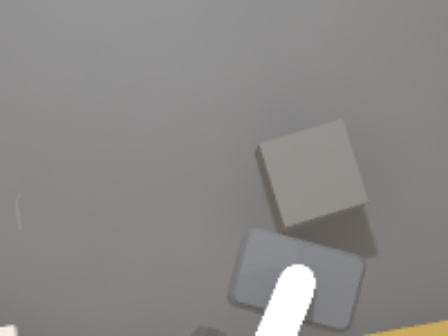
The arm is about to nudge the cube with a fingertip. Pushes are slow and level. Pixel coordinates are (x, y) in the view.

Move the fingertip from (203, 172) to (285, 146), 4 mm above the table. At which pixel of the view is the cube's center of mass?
(310, 177)

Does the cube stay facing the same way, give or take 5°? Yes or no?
No
